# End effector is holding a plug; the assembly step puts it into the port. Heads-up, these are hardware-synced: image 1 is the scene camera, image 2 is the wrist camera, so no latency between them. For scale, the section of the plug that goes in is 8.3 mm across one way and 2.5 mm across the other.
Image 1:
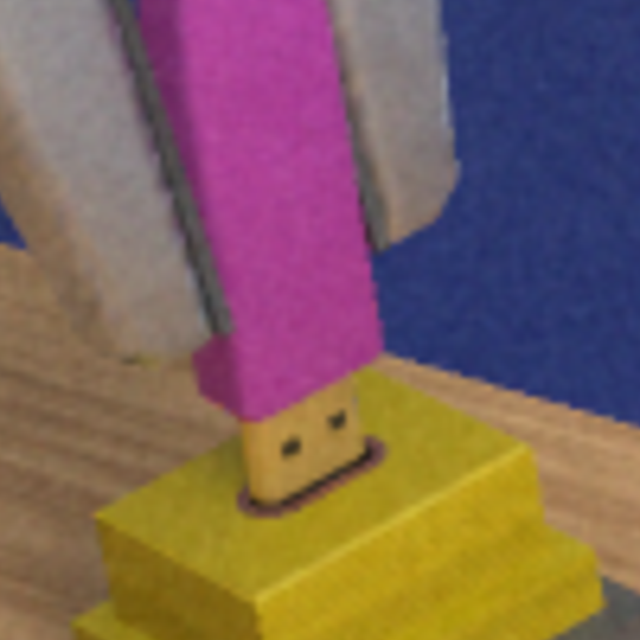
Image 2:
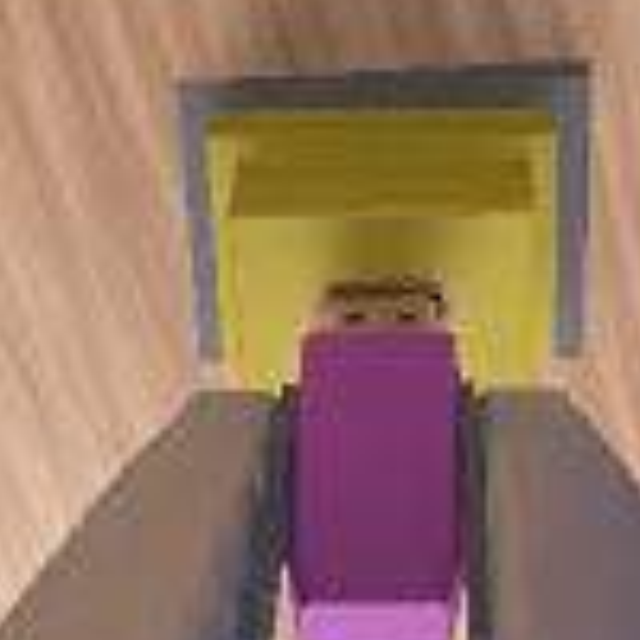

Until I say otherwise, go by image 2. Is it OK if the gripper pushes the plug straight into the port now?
Yes. It's lined up and straight, so guide it straight in.
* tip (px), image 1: (308, 474)
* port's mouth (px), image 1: (312, 476)
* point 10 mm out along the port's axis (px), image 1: (287, 335)
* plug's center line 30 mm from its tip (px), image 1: (233, 40)
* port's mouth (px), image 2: (384, 308)
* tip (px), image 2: (381, 309)
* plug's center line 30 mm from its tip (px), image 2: (376, 565)
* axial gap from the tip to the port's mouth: 0.2 mm
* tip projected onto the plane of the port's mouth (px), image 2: (381, 307)
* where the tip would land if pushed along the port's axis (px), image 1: (309, 476)
